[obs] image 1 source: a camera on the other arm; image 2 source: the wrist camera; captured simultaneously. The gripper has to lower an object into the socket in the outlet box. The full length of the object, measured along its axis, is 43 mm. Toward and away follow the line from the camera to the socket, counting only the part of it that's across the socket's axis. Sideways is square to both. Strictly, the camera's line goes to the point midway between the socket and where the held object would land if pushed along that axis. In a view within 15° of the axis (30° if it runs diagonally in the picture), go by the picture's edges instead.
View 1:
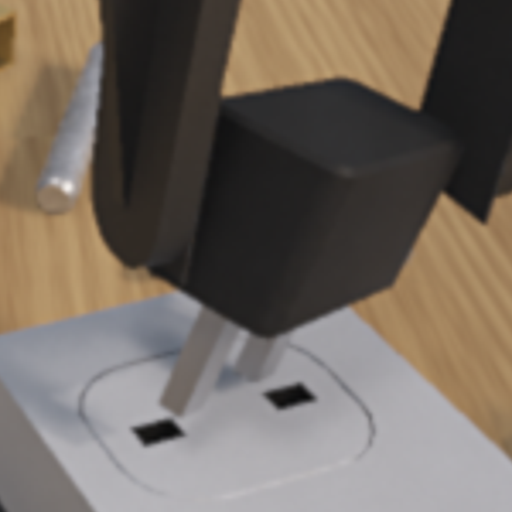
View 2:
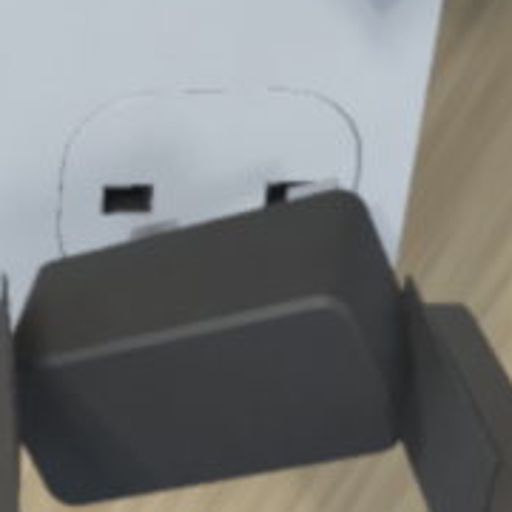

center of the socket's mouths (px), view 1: (224, 413)
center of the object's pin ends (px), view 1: (216, 391)
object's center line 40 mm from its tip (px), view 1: (338, 136)
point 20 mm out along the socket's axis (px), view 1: (244, 302)
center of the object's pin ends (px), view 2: (237, 214)
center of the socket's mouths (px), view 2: (208, 197)
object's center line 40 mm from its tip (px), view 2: (192, 399)
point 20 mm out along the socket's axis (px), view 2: (240, 279)
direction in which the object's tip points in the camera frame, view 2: [0.28, -0.50, 0.82]
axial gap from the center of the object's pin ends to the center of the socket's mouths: 6 mm
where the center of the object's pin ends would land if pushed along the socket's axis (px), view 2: (228, 192)
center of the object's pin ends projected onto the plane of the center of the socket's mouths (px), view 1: (211, 421)
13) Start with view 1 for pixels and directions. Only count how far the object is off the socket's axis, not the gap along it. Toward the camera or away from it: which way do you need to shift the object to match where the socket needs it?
Away
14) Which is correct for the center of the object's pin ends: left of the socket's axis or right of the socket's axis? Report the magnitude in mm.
left, 2 mm
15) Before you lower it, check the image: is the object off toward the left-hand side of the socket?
Yes
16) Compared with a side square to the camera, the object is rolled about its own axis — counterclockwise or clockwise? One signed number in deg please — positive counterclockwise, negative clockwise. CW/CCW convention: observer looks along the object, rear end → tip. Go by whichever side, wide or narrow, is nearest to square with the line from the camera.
-19
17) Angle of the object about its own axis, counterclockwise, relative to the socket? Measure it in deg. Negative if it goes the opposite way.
27
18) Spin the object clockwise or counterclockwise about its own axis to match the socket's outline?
clockwise
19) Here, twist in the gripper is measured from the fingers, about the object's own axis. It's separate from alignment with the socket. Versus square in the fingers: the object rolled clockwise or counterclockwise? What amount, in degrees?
counterclockwise, 27°
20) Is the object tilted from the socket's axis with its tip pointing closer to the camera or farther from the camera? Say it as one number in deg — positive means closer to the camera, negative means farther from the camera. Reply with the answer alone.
13
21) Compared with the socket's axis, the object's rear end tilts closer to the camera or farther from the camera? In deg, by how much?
farther, 13°
